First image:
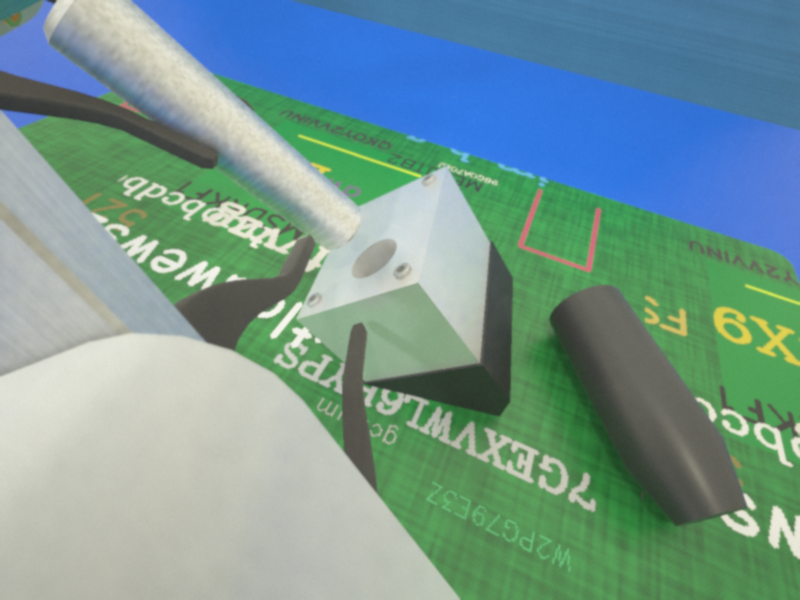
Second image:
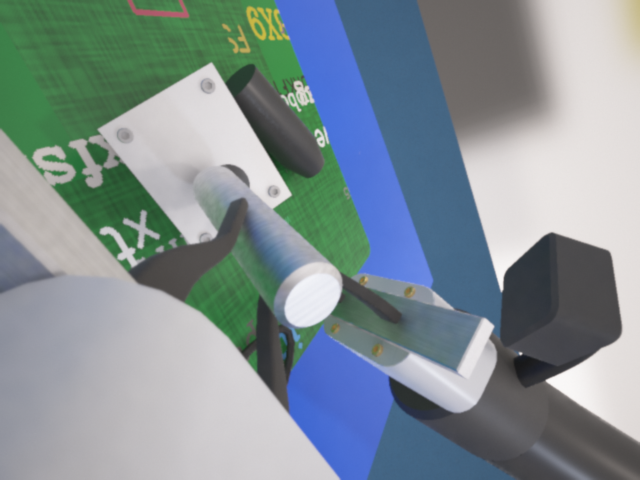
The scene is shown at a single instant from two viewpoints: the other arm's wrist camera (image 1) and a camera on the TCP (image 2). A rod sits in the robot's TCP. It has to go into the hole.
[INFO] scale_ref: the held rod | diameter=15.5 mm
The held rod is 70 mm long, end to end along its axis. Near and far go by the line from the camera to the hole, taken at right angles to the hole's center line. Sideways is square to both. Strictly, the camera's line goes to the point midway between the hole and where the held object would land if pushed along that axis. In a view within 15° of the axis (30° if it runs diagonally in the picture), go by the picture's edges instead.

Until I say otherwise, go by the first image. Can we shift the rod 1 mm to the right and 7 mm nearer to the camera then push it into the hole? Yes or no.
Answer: No. Tilt the rod's rear end 10 deg to the right and 9 deg further from the camera, pivoting on its tip. Then make that move, and guide it straight in.
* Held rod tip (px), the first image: (344, 230)
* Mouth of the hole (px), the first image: (373, 258)
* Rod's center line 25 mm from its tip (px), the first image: (275, 173)
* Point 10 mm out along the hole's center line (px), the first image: (353, 232)
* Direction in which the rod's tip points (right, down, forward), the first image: [0.60, 0.45, 0.67]
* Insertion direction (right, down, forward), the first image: [0.53, 0.64, 0.56]
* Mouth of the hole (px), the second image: (229, 186)
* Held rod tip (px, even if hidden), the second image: (214, 186)
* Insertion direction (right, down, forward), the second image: [-0.43, -0.25, 0.87]
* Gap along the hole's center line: 10 mm
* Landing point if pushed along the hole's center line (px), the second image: (209, 183)
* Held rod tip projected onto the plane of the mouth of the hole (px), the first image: (363, 253)
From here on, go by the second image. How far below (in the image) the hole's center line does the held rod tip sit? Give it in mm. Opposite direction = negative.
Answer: -1
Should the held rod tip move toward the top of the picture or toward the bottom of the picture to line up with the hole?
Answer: Down
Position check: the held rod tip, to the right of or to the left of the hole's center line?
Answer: Left
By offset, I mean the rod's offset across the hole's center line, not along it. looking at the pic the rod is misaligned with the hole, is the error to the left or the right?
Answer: to the left
